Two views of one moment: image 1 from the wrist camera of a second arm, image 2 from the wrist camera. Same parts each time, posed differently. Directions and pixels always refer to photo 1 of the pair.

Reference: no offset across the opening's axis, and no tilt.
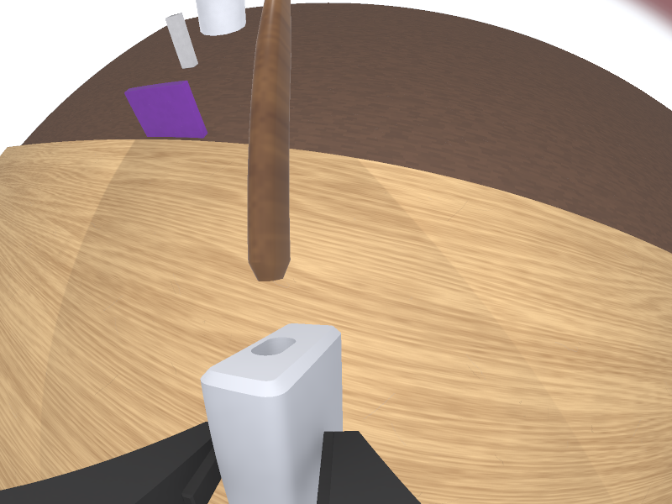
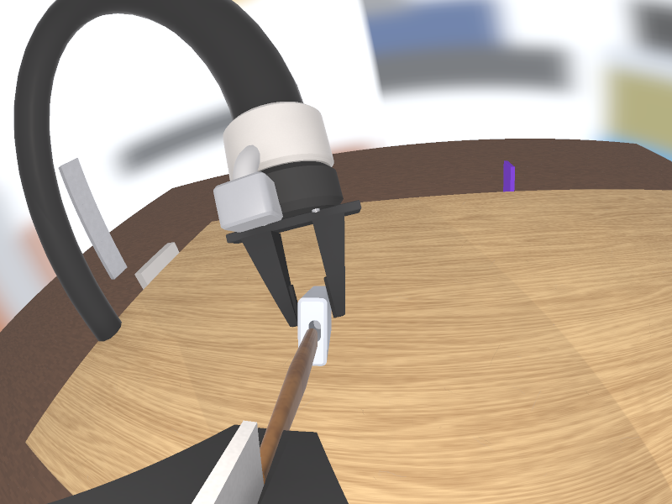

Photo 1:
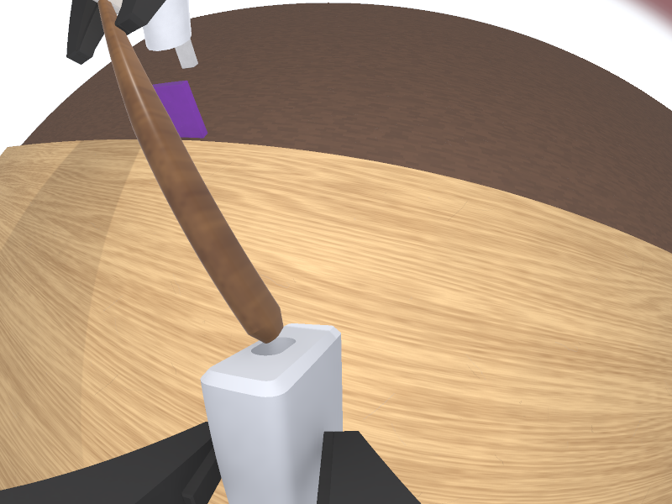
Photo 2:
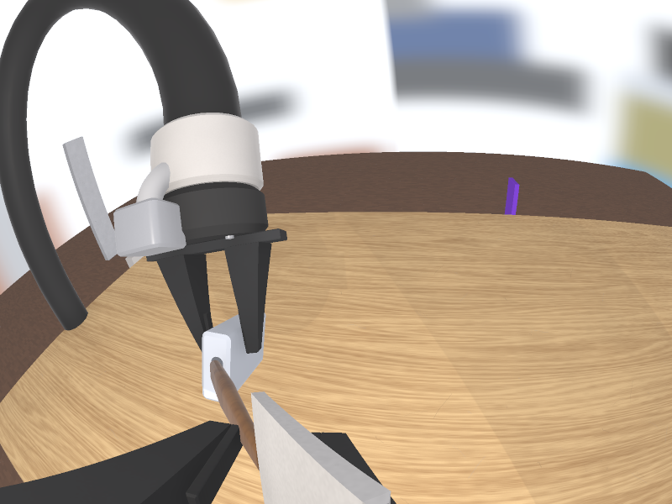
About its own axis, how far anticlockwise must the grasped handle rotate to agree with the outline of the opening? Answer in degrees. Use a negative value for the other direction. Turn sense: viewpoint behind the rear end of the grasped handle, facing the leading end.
-7
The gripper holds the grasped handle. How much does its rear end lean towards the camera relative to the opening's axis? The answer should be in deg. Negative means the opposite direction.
0
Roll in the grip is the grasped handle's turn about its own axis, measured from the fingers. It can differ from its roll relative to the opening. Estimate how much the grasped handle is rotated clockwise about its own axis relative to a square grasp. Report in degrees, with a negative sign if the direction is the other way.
-4
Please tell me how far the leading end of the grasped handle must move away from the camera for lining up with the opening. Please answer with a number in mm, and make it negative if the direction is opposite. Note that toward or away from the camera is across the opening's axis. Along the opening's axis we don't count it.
-0.4
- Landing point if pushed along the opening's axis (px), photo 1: (275,345)

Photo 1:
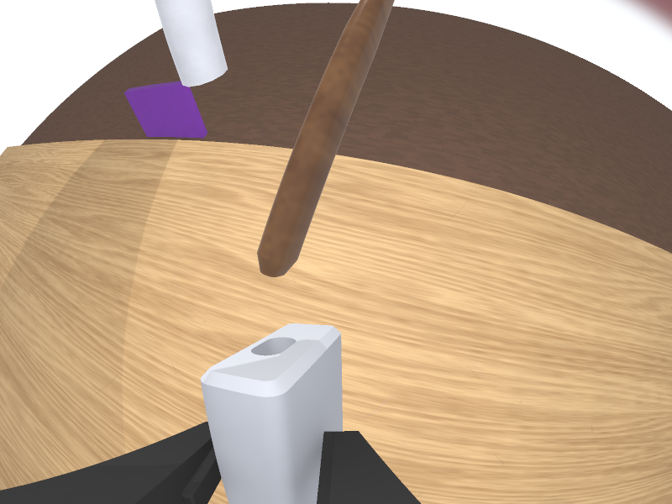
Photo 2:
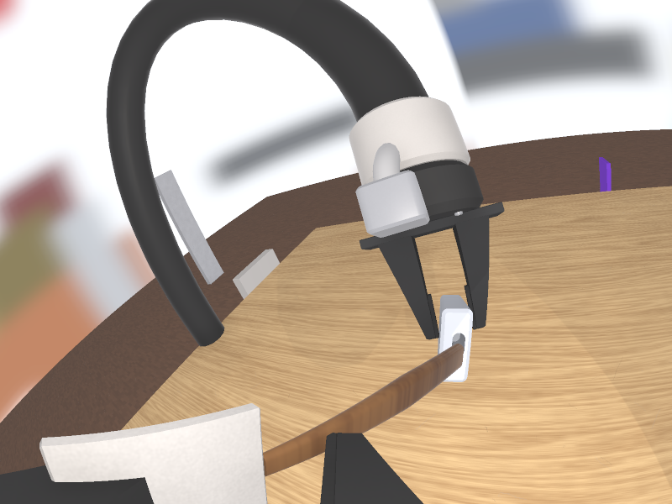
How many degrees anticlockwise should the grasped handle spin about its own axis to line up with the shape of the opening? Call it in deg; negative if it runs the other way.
0
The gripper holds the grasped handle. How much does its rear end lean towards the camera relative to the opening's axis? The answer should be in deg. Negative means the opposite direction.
+12
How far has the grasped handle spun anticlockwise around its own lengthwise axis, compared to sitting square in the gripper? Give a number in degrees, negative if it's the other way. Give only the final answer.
-1
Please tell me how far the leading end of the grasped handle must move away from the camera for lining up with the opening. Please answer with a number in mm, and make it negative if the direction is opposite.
-0.2
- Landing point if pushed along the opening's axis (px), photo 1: (276,345)

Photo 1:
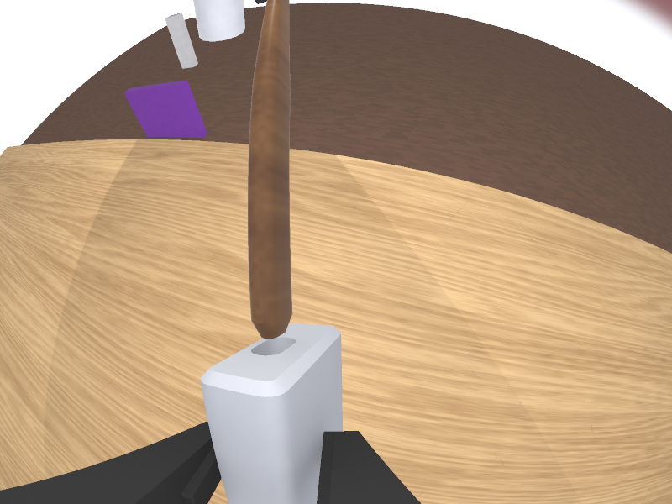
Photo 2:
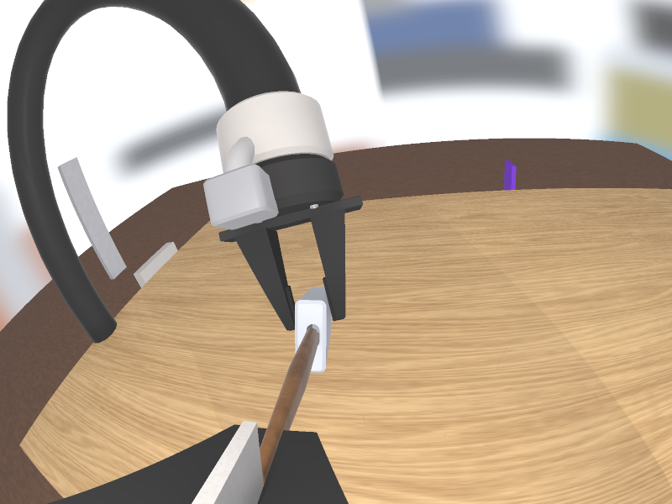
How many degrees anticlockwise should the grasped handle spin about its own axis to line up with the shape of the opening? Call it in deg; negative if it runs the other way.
0
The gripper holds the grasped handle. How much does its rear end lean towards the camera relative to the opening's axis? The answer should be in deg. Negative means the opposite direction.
0
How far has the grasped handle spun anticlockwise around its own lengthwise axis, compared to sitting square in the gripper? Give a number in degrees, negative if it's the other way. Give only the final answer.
0
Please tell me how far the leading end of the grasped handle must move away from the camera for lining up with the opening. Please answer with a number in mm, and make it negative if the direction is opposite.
-0.2
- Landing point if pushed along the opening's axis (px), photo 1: (274,345)

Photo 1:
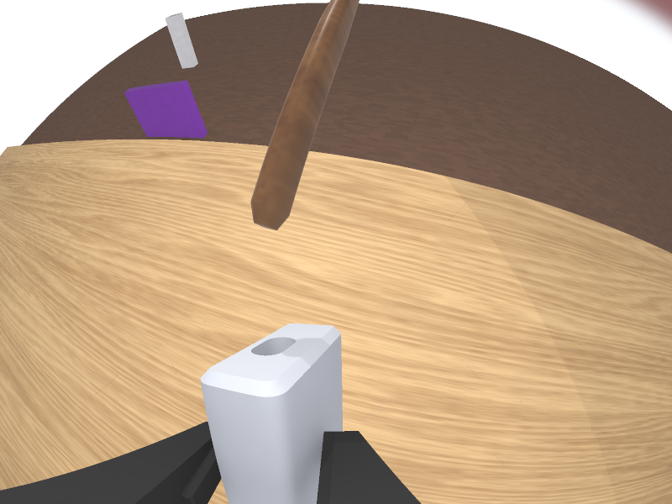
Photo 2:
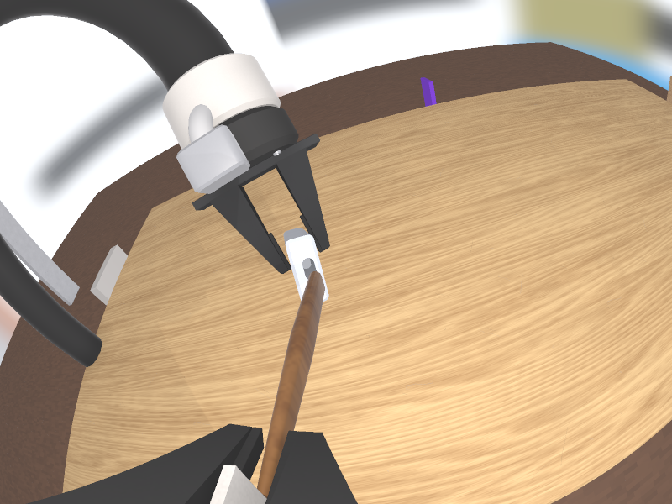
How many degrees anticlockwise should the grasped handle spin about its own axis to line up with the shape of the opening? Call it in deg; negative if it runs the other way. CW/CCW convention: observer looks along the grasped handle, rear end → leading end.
-2
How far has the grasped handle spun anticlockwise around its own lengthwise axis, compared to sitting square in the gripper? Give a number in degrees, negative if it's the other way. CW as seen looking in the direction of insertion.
+16
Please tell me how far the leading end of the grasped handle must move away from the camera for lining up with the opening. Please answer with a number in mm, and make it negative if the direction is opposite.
-1.4
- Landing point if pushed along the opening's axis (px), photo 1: (270,343)

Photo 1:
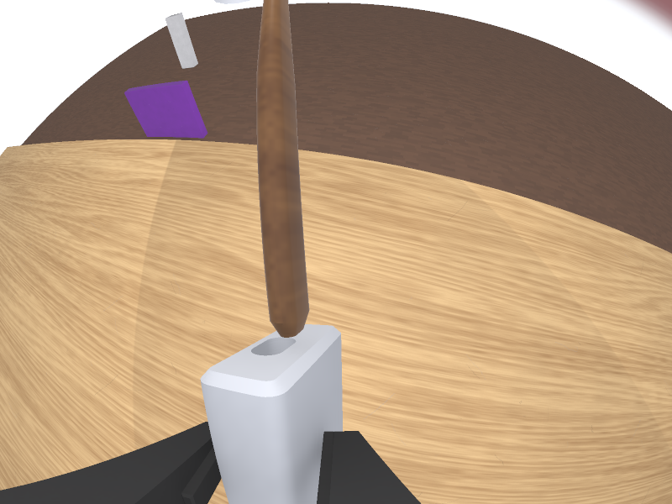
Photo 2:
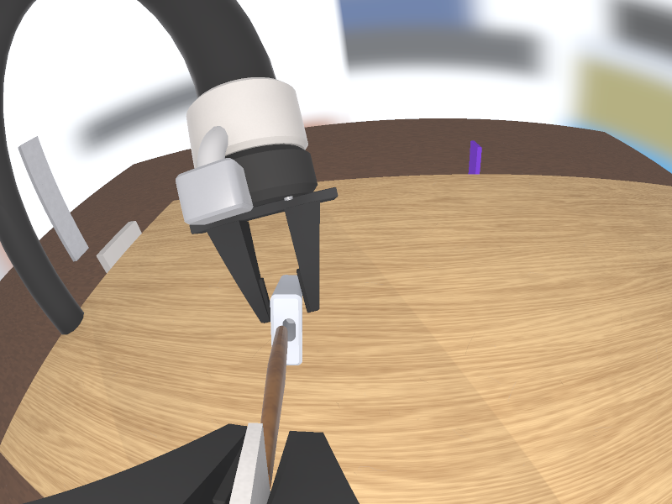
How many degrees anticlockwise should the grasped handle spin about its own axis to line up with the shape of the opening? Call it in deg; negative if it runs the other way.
0
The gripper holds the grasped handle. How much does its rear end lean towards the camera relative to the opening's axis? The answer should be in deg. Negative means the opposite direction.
+3
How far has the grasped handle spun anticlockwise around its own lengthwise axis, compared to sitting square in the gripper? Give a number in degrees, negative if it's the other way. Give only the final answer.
0
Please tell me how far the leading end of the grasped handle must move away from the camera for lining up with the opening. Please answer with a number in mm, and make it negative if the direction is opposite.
-0.1
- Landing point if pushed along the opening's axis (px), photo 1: (292,344)
